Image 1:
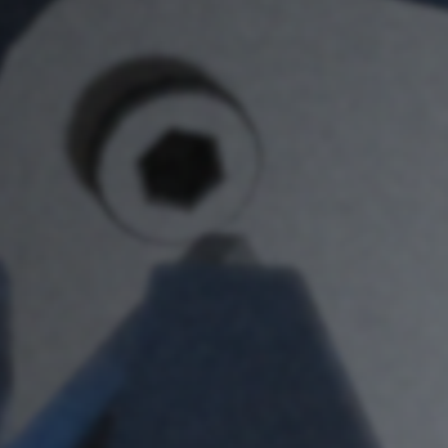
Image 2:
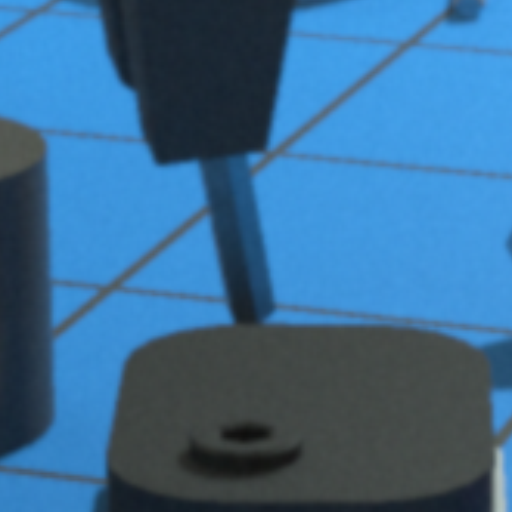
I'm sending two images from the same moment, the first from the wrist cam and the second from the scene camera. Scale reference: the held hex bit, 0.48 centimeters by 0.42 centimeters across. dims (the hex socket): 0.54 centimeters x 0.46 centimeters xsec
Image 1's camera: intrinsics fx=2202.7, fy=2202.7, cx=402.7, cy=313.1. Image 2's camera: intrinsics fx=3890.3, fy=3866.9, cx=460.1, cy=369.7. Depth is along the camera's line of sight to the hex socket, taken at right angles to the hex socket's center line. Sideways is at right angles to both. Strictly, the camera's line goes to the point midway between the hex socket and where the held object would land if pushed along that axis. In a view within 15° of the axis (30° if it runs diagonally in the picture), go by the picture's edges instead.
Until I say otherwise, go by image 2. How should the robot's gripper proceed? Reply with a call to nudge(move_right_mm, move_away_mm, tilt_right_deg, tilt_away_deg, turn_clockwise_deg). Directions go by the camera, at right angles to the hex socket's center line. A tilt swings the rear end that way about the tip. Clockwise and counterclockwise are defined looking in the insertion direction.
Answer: nudge(-0.7, 0.1, 7, 27, 17)
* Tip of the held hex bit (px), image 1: (224, 268)
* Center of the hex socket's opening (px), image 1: (180, 169)
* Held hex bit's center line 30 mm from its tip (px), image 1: (99, 423)
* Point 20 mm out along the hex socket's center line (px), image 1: (266, 322)
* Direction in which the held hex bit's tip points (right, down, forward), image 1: [0.10, -0.24, 0.96]
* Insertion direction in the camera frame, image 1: [-0.31, -0.46, 0.83]
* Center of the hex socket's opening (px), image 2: (245, 432)
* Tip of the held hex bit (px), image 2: (251, 310)
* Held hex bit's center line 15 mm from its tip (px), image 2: (230, 196)
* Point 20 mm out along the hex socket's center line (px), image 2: (242, 228)
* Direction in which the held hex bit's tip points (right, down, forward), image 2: [0.09, 0.67, 0.74]
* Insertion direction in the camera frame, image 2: [-0.01, 0.94, 0.34]
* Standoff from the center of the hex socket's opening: 12.1 mm
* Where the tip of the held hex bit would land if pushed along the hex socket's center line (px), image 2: (253, 432)
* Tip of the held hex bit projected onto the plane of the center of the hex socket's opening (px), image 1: (175, 180)
